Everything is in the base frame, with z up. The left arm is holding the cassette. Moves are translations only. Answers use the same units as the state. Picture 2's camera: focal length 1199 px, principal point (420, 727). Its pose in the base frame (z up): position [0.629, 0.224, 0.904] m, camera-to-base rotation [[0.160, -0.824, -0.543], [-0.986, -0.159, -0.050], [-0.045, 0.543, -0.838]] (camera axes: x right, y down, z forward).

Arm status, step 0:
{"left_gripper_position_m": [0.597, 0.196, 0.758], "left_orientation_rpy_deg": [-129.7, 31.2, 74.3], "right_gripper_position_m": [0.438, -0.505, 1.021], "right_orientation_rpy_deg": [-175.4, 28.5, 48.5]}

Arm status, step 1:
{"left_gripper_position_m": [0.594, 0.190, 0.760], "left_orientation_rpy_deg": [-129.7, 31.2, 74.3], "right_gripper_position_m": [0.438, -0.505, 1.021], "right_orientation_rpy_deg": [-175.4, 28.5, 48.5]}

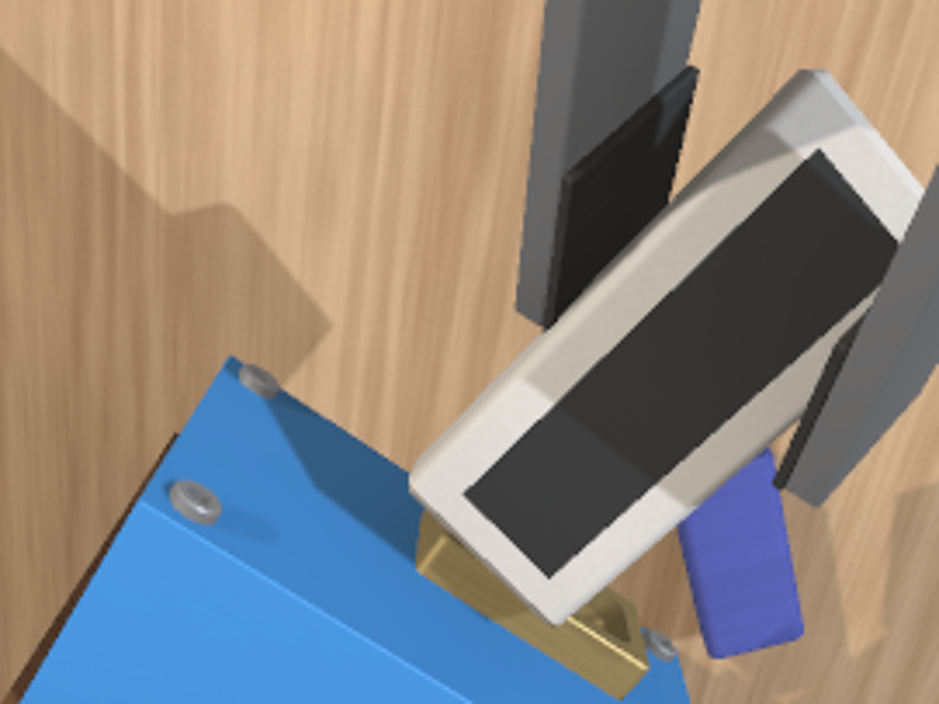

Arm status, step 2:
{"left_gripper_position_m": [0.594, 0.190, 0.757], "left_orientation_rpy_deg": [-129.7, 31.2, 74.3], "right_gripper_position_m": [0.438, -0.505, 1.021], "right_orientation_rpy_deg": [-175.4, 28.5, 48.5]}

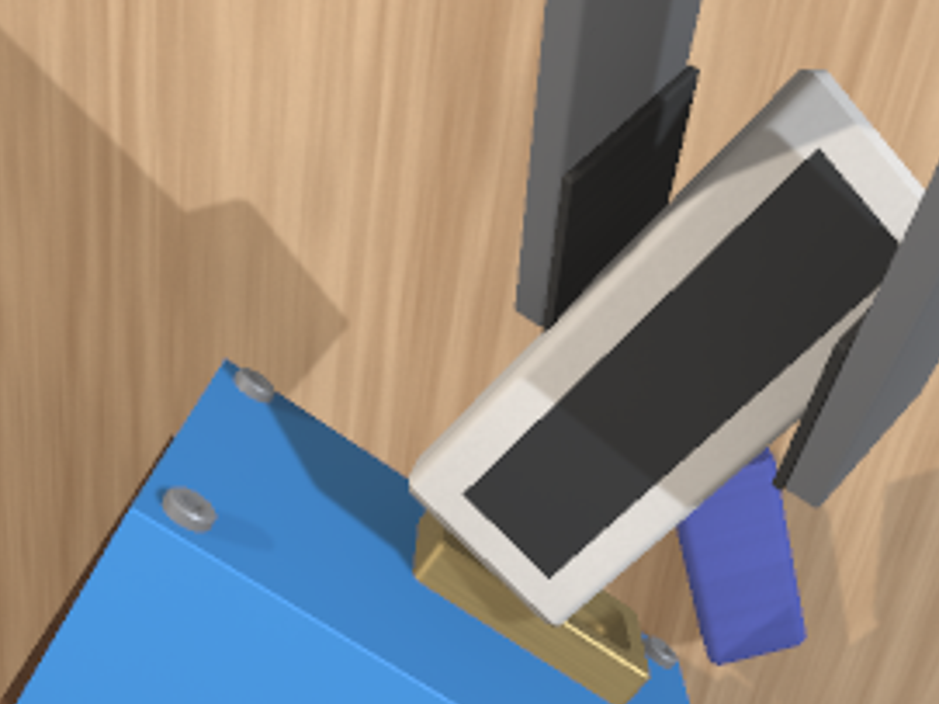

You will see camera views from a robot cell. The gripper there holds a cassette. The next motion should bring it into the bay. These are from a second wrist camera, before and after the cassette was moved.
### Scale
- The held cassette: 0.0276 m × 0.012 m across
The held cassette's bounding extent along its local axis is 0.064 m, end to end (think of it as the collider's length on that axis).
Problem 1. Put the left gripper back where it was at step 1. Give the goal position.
[0.594, 0.190, 0.760]
